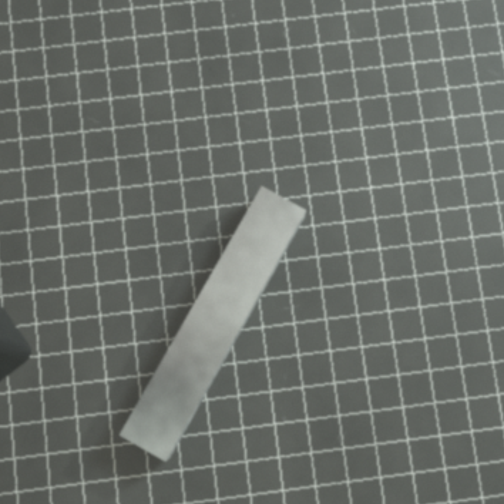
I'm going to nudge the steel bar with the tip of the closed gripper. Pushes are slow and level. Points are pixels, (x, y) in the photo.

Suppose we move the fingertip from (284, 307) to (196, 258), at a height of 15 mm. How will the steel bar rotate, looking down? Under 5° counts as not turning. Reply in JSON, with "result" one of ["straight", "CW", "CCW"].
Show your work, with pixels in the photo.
In the photo, it goes mostly left.
The center of mass is at (215, 321).
The push's line passes above the center of mass.
Pushing left, above the center of mass, turns it counterclockwise.
Answer: {"result": "CCW"}
